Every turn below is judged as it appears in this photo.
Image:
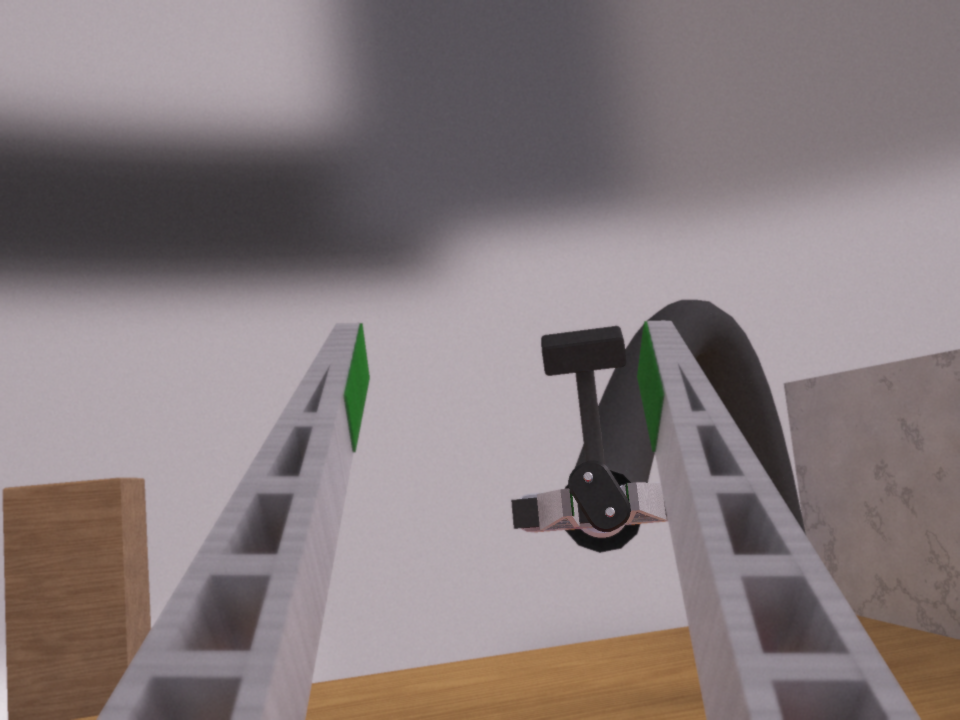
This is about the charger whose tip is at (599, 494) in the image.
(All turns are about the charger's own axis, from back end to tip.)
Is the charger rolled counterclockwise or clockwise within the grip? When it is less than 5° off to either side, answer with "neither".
Counterclockwise
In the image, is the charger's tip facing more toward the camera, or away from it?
Toward
